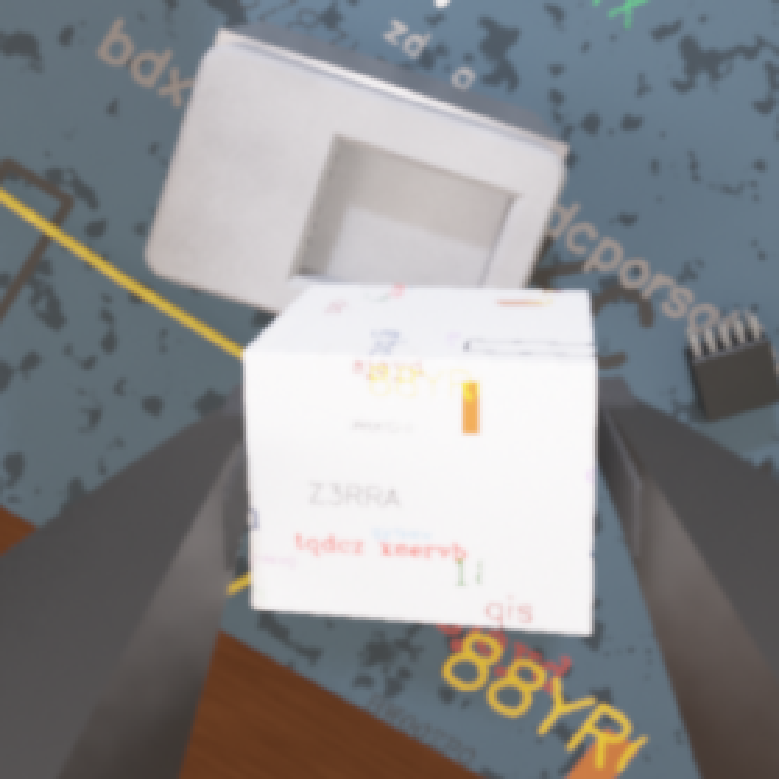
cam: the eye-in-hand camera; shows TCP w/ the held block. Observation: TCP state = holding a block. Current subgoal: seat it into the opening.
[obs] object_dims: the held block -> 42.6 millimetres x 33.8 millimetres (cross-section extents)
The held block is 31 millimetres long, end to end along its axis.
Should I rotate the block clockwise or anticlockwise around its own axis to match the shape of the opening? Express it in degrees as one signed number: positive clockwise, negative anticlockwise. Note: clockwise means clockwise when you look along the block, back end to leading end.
19
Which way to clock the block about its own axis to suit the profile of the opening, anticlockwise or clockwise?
clockwise
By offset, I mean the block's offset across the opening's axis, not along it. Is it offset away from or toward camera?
Away
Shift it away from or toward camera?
Toward
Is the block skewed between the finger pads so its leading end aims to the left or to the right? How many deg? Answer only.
right, 9 degrees
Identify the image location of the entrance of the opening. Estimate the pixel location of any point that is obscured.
[405, 240]
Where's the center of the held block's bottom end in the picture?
[448, 392]
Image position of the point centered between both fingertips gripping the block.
[430, 411]
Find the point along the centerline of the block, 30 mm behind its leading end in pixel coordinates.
[417, 488]
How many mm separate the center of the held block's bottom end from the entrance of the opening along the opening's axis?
72.7 mm
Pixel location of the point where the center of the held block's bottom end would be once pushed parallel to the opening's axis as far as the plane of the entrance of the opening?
[438, 258]
